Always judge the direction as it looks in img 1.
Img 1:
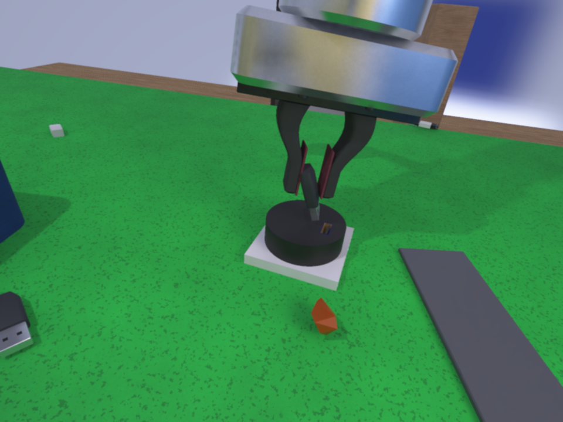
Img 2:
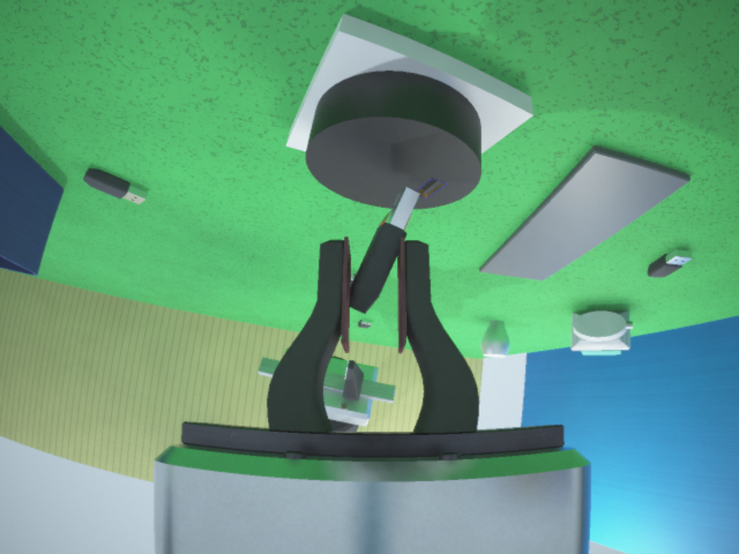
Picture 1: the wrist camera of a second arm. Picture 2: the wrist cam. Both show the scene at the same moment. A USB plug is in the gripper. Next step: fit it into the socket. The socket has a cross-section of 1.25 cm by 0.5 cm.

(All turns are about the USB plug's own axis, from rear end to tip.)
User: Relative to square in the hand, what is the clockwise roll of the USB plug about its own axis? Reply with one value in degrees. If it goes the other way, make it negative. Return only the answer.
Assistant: 9
